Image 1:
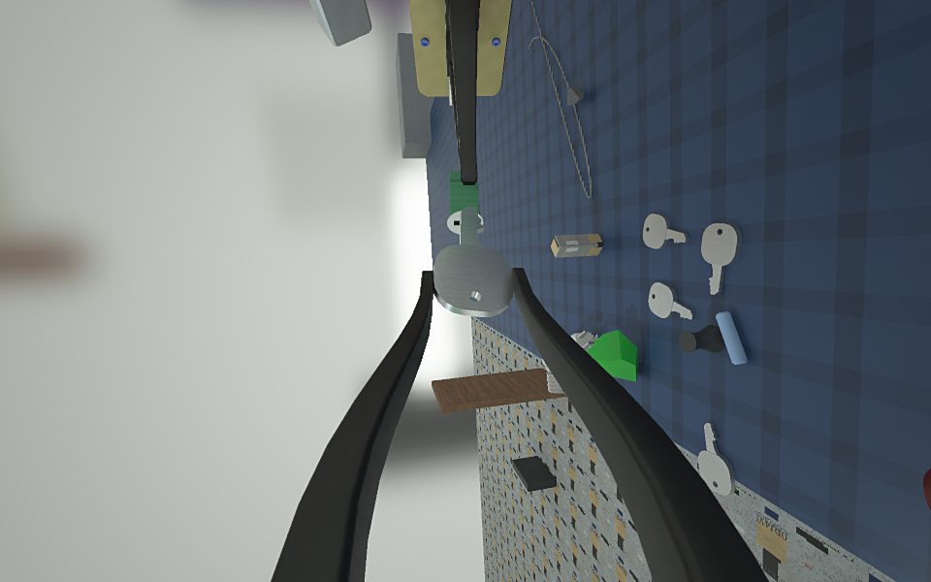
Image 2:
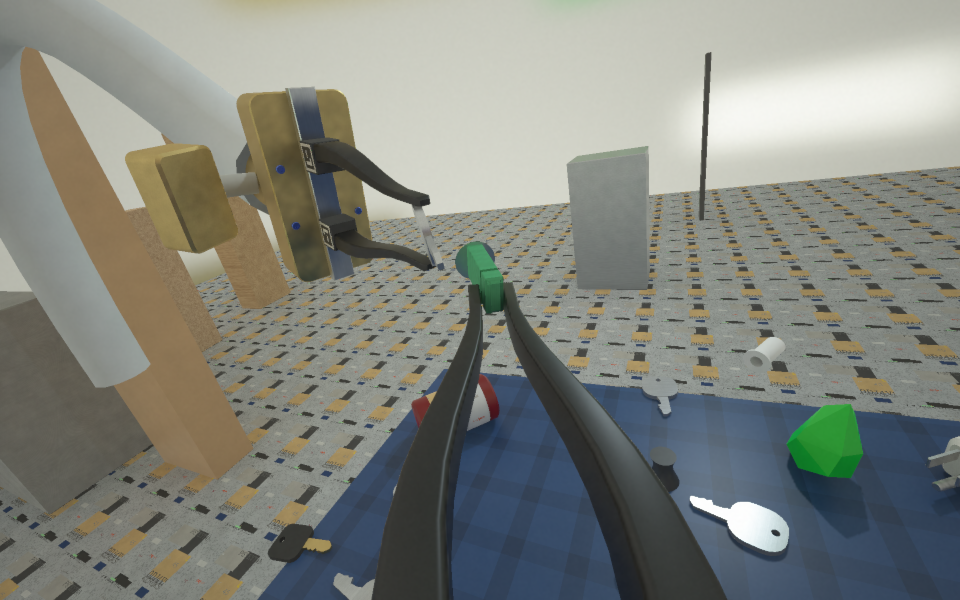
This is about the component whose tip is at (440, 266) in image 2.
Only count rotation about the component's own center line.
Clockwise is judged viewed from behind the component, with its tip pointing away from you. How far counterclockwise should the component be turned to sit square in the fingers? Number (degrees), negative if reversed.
11
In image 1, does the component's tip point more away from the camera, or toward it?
away
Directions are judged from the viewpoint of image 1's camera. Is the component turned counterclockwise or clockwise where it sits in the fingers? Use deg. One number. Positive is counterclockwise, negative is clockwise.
-11
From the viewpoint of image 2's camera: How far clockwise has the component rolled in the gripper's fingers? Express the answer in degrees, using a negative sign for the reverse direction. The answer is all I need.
-11
